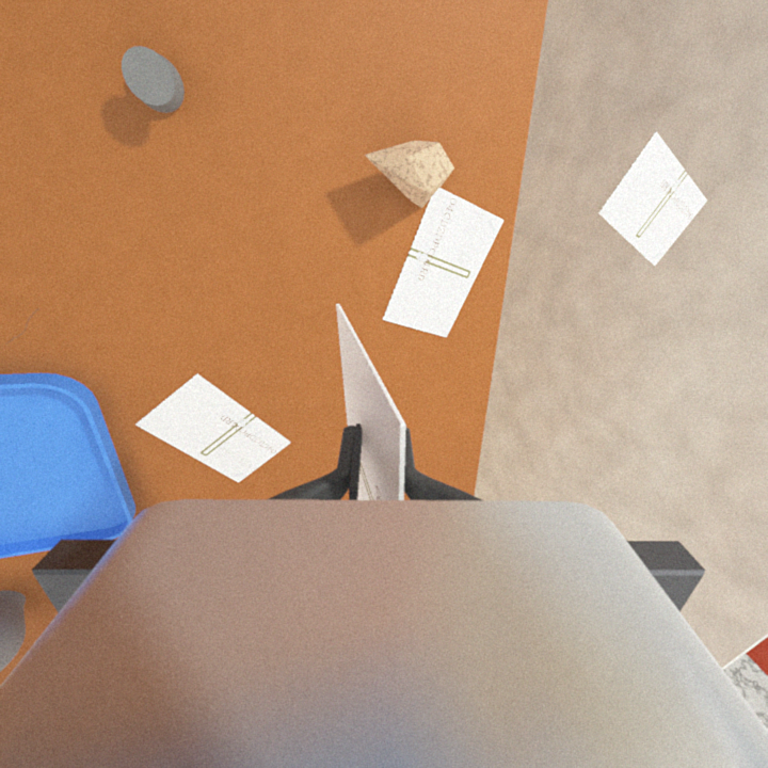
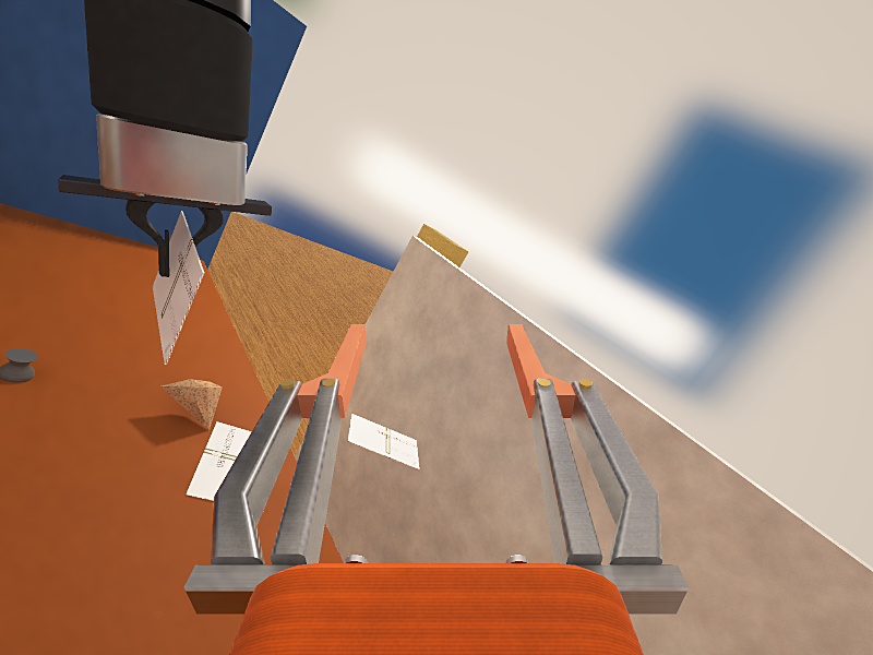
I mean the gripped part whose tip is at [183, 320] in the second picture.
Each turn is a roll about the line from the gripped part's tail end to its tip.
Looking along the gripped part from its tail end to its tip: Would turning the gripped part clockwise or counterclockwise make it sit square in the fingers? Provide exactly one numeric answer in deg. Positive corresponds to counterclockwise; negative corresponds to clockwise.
-17

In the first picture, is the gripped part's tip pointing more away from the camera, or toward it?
Away

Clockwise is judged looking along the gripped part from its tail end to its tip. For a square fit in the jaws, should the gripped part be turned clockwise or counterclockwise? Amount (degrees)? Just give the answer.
17° clockwise

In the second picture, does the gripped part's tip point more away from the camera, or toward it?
Toward
